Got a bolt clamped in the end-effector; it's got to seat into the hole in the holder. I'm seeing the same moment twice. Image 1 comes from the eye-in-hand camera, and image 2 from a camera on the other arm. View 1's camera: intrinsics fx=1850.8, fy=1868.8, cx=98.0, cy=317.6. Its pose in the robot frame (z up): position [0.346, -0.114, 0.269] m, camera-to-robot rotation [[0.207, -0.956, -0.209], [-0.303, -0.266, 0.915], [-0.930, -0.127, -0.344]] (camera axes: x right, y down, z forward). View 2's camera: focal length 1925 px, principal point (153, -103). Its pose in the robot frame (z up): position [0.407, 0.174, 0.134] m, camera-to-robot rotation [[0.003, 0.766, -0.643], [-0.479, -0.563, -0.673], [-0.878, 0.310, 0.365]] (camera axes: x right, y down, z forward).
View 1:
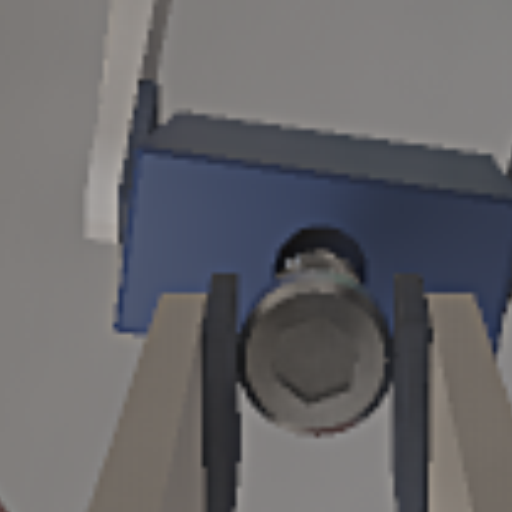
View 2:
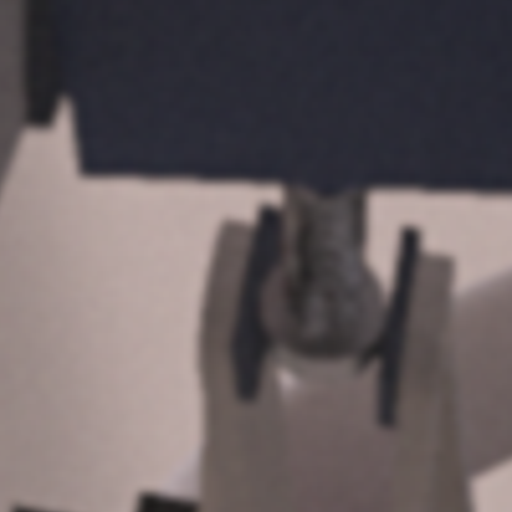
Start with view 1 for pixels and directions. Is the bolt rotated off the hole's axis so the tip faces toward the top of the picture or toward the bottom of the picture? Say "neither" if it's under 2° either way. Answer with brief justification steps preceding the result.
Tip at (317, 291)
30 mm back along its center line: (315, 356)
If it were straight, that would be at (310, 356)
The difference has a component of 0.1 px toward the top of the picture
At about 12.58 px/mm, that's 0.1 / 12.58 = 0.0 mm
Its back end leans asin(0.0 / 30) = 0° that way
Answer: neither
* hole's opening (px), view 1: (320, 272)
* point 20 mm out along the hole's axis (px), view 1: (316, 308)
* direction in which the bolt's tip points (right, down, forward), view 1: [0.12, -0.18, 0.98]
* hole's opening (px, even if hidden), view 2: (329, 90)
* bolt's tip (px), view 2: (326, 161)
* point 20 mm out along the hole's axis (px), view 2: (324, 214)
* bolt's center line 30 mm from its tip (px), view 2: (323, 323)
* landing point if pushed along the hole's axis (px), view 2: (328, 90)
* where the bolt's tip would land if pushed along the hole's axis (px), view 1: (319, 272)
